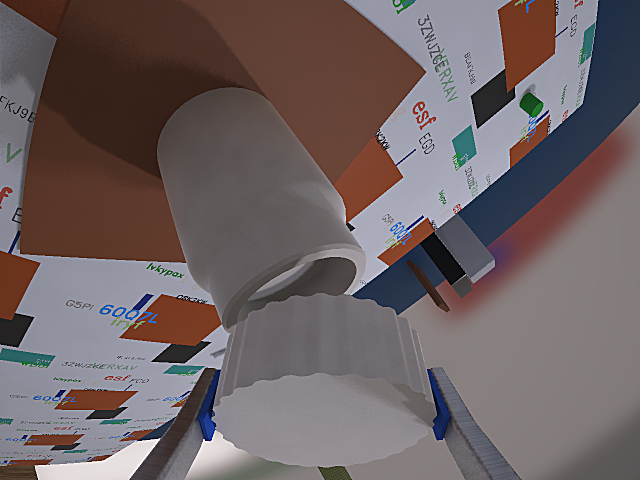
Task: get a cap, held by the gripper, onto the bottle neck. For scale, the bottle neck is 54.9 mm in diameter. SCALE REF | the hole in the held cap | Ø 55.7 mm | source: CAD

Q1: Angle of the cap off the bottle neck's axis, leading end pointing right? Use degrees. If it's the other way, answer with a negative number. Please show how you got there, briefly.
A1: Leading end at (323, 363)
20 mm back along its center line: (324, 421)
If it were straight, that would be at (355, 420)
The difference has a component of 26.5 px left
At about 3.55 px/mm, that's 26.5 / 3.55 = 7.5 mm
Its tail end leans asin(7.5 / 20) = 22° that way, so its leading end points right
Answer: 22

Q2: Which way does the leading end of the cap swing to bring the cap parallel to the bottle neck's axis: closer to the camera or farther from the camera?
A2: closer

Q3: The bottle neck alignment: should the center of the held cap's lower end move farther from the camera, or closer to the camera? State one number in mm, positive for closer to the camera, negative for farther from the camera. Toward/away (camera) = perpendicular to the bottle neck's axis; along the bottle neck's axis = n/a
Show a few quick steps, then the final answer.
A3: Leading end at (323, 363), bottle neck at (299, 299)
Gap along the axis ≈ 24.5 mm
Pushed straight on, it lands at (289, 298)
Its miss has a component of 5.2 px closer to the camera
Scale that way ≈ 1.18 px/mm
Offset = 5.2 / 1.18 = 4.4 mm
Answer: -4.4
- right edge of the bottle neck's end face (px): (365, 264)
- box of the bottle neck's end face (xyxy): [226, 248, 365, 339]
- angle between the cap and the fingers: 19°
